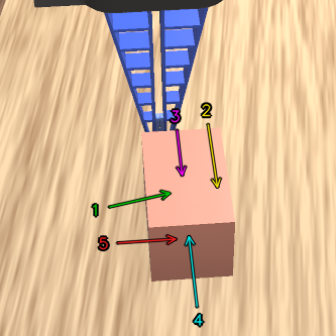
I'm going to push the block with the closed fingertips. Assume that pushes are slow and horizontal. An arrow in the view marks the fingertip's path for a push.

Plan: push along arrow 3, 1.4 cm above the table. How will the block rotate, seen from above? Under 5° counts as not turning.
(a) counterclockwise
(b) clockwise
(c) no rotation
c
